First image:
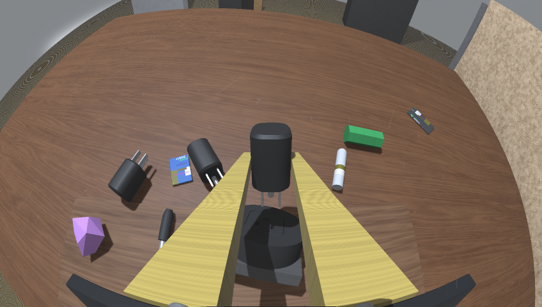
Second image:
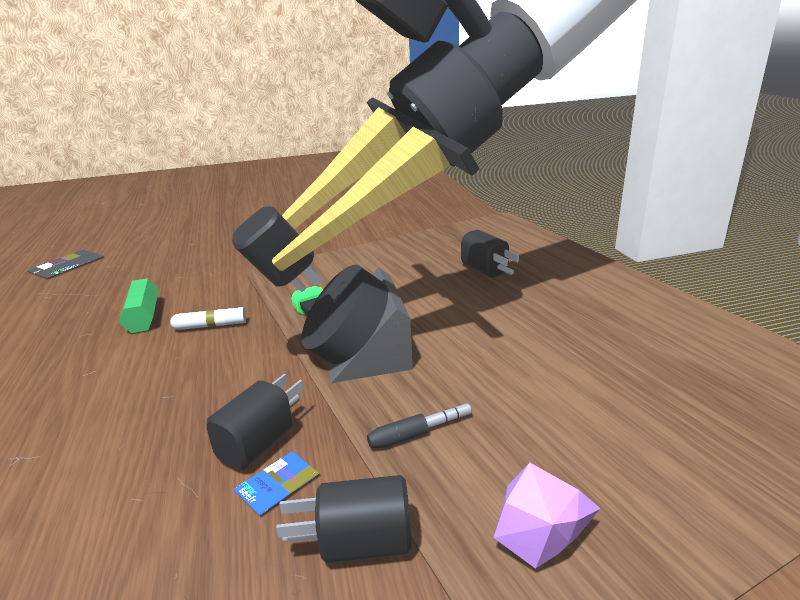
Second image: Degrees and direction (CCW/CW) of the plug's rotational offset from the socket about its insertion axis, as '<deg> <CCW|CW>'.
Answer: 7 CCW
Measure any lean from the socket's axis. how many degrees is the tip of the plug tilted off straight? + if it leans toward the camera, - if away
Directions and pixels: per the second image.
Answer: -15°
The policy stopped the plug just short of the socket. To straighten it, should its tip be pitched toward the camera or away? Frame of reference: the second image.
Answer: Its tip should be pitched toward the camera.
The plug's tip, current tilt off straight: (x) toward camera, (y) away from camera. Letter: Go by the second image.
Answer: y
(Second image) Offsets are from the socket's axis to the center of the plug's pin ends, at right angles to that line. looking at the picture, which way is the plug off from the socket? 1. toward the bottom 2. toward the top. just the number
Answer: 2
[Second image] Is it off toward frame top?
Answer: Yes
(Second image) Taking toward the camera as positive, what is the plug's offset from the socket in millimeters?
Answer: 1.6 mm
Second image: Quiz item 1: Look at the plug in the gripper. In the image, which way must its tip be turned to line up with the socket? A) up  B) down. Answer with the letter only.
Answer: A
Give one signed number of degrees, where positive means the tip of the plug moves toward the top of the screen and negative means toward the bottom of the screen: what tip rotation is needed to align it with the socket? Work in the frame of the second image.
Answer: 10
